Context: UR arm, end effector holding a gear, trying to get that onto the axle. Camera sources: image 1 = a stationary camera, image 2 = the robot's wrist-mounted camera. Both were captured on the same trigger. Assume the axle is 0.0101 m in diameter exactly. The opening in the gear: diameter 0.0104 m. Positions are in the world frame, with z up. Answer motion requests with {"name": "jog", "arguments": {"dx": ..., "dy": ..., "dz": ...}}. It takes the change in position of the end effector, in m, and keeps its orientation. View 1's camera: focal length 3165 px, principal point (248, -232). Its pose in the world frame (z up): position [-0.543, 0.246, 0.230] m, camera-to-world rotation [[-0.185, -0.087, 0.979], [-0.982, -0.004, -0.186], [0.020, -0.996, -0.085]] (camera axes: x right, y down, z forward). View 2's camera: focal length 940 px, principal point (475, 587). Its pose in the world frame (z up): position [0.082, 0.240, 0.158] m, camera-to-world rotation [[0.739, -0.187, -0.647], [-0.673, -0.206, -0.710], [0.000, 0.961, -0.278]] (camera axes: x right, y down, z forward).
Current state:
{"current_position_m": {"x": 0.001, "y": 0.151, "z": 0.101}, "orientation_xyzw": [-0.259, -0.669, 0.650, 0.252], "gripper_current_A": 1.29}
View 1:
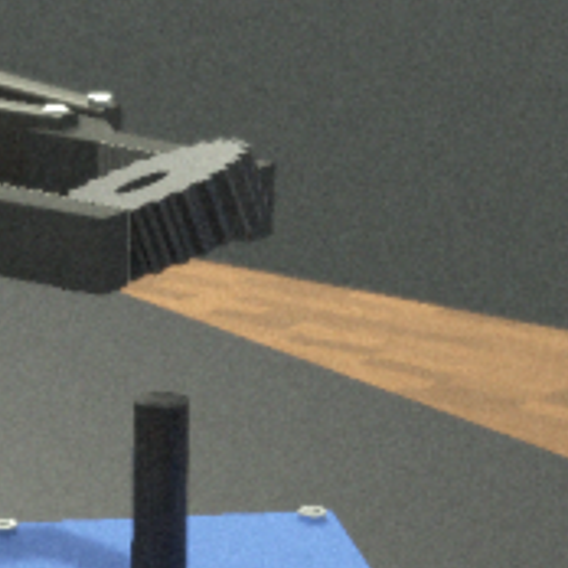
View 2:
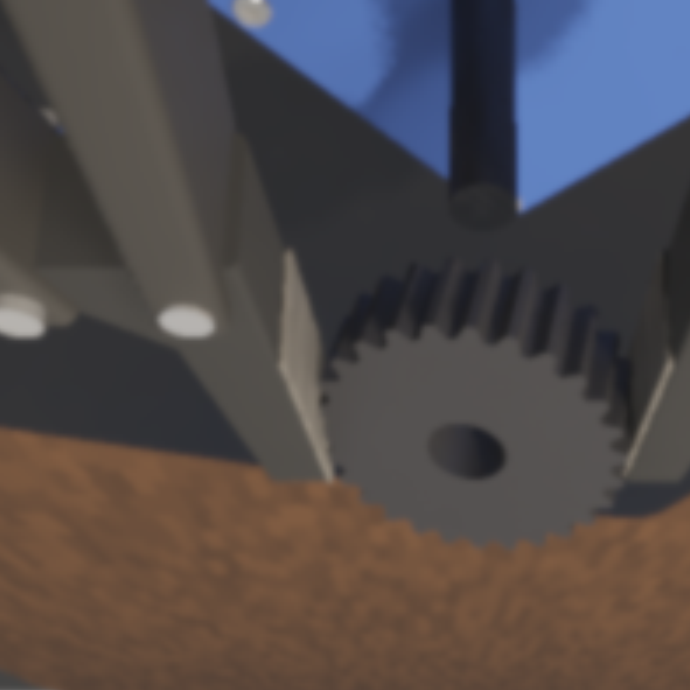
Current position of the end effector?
{"x": 0.001, "y": 0.151, "z": 0.101}

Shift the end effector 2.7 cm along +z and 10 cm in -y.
{"name": "jog", "arguments": {"dx": 0.000, "dy": -0.100, "dz": 0.027}}
